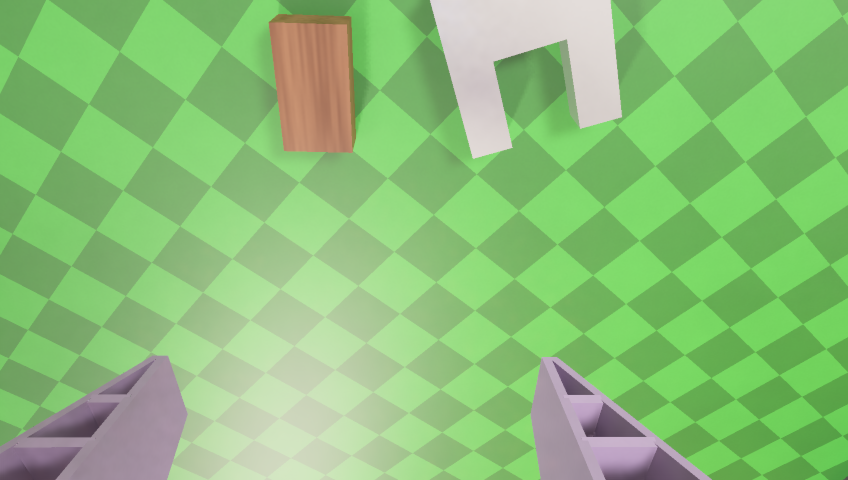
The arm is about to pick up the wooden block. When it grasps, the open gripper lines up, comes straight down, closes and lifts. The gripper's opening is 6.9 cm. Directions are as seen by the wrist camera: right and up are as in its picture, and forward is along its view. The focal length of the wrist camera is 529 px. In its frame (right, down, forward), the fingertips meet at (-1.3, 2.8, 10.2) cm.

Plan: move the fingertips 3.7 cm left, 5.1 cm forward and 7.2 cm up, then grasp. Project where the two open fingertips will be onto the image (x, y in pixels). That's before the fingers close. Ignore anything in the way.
(133, 89) and (373, 93)

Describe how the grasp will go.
It's held firmly, and lifts cleanly.
